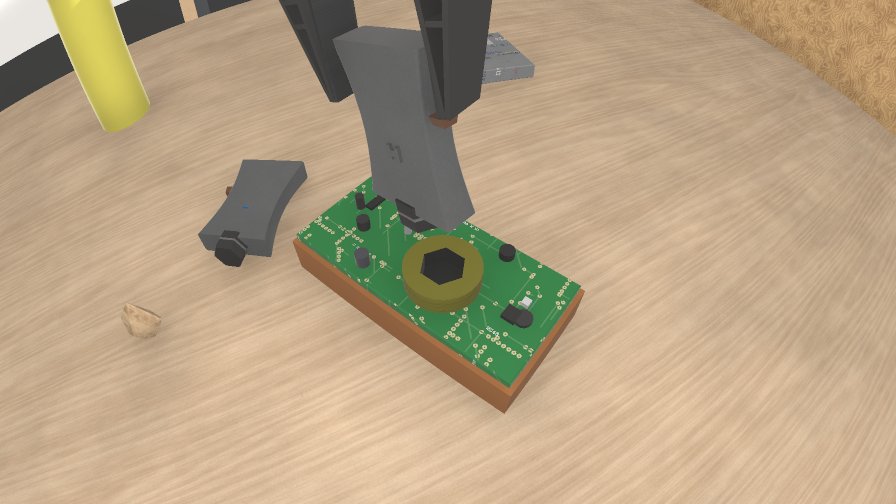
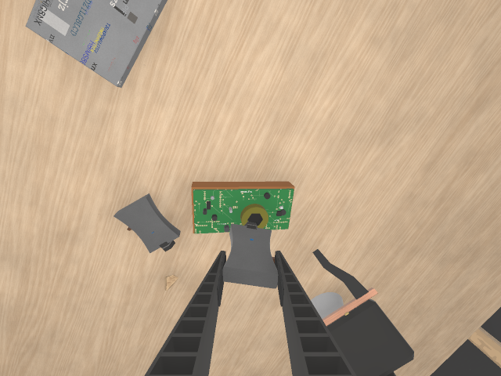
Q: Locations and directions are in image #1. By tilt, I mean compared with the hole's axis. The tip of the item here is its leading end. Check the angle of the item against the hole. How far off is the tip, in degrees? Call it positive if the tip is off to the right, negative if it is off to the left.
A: +8.0°

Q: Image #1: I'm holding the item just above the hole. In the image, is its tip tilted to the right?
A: Yes

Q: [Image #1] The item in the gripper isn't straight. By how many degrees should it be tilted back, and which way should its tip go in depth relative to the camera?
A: 7.6°, tip away from the camera

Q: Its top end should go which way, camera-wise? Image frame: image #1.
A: Toward the camera.

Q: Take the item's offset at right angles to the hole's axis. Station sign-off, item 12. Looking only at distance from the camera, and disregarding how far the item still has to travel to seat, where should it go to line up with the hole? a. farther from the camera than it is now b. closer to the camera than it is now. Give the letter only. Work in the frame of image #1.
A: b

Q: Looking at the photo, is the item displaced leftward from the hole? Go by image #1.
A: Yes

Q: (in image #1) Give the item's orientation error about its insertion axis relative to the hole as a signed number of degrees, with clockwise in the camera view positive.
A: 6.7°

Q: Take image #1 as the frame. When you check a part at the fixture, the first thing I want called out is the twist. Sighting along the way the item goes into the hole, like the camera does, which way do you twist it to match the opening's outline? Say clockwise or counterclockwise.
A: counterclockwise

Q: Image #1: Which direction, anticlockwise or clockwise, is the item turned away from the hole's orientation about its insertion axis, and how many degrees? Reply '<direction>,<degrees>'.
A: clockwise,6.7
